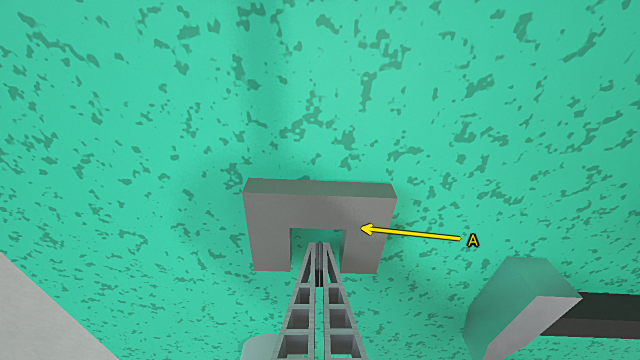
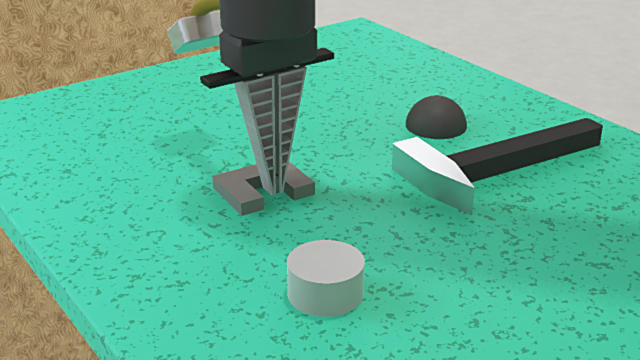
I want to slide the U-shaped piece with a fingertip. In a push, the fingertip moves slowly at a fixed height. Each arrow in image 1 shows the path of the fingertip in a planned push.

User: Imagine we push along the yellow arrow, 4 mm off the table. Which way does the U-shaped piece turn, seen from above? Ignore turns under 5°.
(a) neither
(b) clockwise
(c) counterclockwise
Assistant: a
